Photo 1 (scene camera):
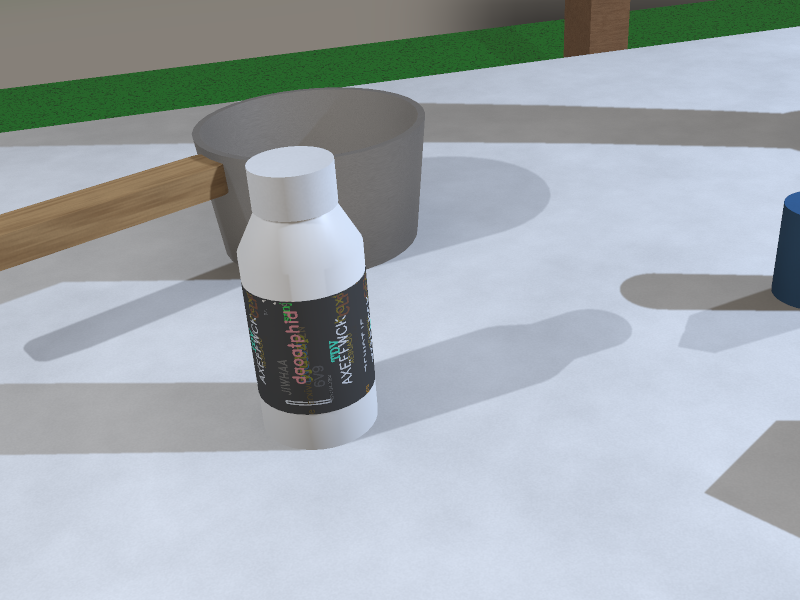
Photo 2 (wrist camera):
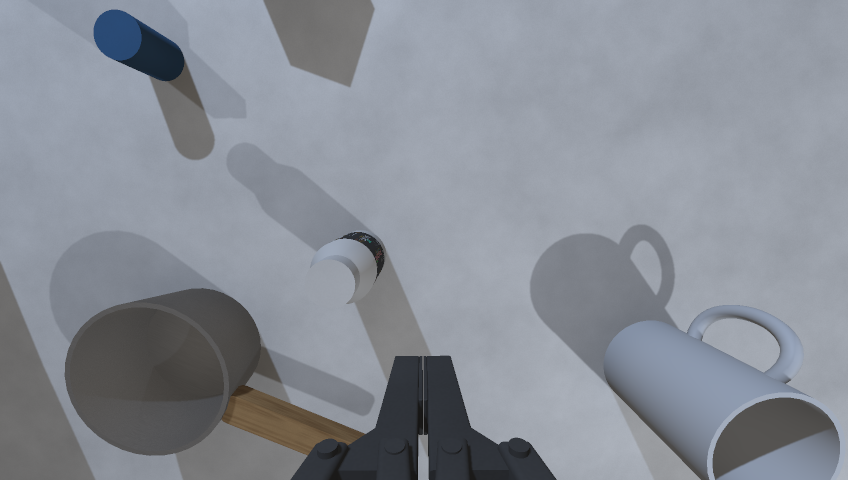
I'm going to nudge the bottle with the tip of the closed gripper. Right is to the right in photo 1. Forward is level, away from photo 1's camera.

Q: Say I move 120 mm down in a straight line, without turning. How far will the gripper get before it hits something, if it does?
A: All the way
